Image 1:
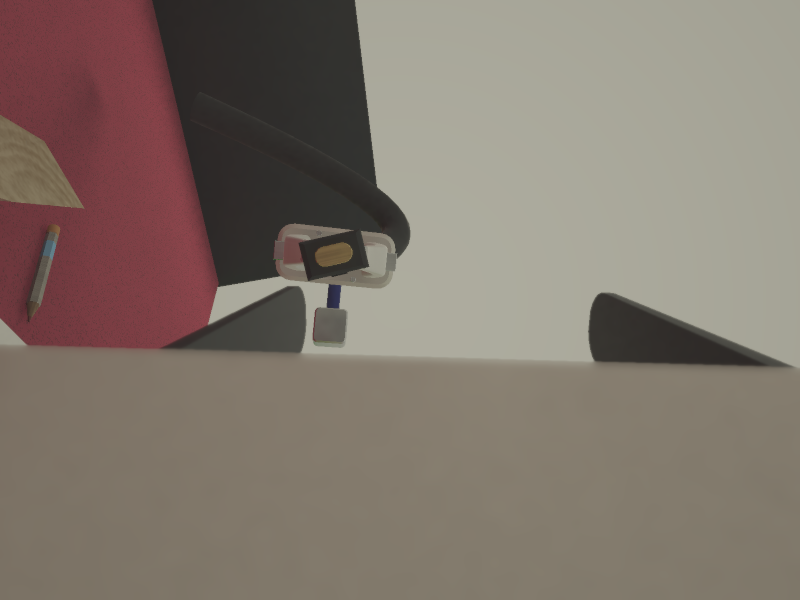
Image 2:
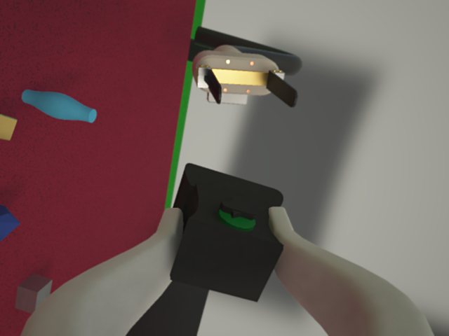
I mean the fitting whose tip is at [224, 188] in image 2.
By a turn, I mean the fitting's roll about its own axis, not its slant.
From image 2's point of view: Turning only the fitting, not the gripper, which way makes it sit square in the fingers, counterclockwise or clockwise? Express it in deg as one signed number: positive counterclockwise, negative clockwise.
19
